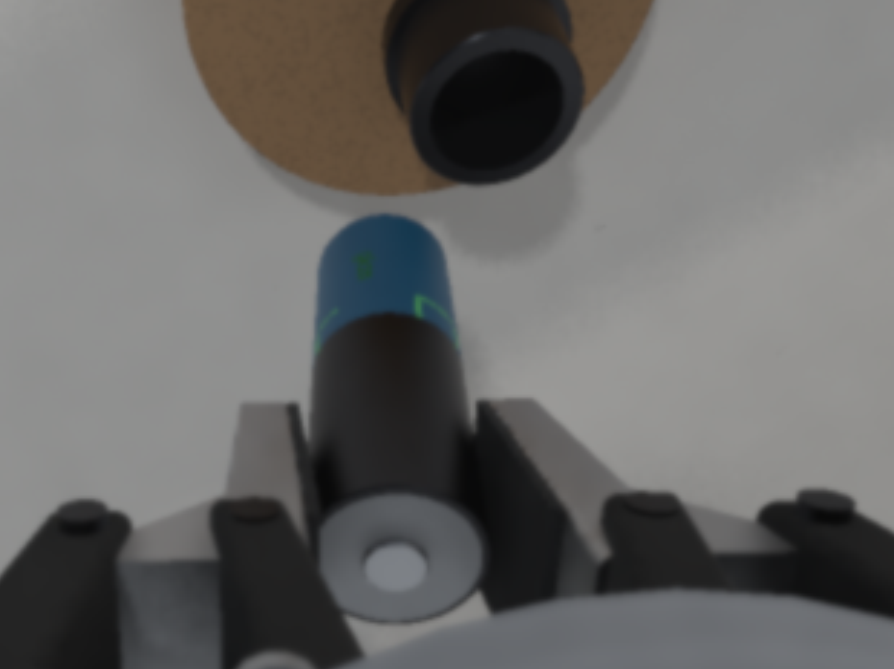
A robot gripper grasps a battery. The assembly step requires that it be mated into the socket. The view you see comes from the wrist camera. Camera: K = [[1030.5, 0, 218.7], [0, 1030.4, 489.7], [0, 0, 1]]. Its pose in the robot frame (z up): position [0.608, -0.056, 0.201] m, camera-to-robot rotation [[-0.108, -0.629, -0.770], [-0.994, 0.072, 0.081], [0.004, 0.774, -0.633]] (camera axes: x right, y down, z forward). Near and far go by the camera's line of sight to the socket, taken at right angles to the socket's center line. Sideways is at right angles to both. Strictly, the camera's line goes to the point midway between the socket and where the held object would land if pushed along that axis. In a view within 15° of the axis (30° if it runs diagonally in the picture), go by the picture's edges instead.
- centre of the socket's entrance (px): x=496, y=113
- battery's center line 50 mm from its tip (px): x=390, y=454
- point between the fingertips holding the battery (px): x=383, y=481
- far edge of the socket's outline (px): x=505, y=167
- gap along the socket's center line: 23.1 mm
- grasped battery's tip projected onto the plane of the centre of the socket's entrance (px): x=368, y=190
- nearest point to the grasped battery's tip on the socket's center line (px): x=522, y=195
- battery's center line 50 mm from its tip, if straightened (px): x=420, y=514

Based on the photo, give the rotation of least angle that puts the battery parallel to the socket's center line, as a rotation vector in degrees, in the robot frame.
[5, -13, 0]

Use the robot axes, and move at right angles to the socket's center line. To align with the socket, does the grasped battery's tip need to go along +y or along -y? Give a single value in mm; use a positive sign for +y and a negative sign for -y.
-21.2

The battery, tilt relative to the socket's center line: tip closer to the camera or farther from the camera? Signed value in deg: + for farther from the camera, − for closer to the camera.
14

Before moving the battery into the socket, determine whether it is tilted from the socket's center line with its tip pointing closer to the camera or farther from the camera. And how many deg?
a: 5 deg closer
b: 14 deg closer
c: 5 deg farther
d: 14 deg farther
d

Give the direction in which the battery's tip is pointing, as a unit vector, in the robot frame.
[-0.22, -0.08, -0.97]

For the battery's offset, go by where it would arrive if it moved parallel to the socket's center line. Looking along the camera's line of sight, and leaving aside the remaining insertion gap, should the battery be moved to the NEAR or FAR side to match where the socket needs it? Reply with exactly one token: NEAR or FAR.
NEAR

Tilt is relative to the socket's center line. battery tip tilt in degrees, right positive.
2
